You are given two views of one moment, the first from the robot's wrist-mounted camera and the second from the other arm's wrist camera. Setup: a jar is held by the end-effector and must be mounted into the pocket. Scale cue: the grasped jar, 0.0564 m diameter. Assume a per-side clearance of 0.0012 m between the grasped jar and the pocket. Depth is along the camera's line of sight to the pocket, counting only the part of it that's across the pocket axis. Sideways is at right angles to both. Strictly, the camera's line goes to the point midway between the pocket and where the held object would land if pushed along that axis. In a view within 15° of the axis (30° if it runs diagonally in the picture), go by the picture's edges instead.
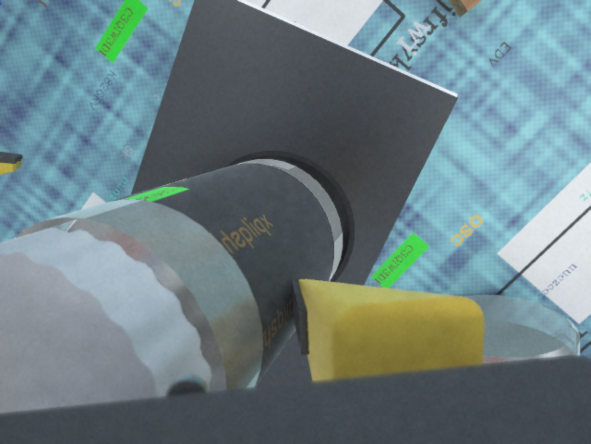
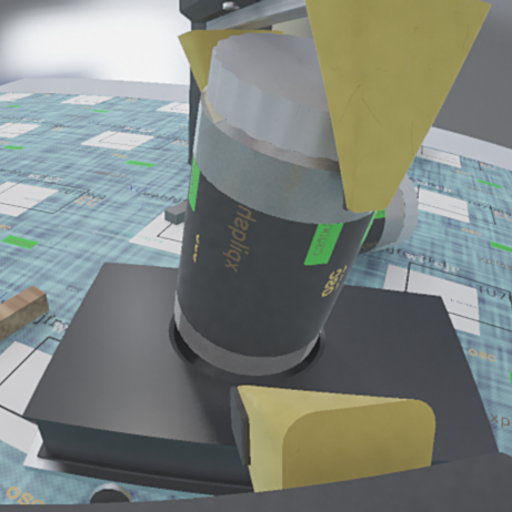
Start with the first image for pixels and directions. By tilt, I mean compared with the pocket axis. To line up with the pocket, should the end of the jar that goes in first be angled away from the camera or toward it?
away

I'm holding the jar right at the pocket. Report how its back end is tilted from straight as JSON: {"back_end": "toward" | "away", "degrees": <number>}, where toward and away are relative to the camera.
{"back_end": "away", "degrees": 9}

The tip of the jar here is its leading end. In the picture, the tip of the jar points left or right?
right

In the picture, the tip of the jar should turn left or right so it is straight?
left
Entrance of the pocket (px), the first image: [274, 231]
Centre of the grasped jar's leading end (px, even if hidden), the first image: [270, 233]
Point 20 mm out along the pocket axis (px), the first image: [265, 246]
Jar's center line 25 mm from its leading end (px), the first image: [241, 254]
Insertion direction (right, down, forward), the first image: [0.10, -0.23, 0.97]
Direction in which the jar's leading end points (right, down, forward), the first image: [0.33, -0.25, 0.91]
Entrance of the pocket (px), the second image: [247, 329]
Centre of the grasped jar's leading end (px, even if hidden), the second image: [246, 317]
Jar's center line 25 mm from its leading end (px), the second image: [259, 272]
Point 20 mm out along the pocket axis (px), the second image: [251, 288]
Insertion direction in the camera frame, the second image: [-0.04, 0.78, 0.62]
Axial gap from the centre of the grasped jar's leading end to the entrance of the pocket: 6.8 mm
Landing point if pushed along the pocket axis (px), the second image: [245, 330]
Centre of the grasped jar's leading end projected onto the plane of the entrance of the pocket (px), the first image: [273, 228]
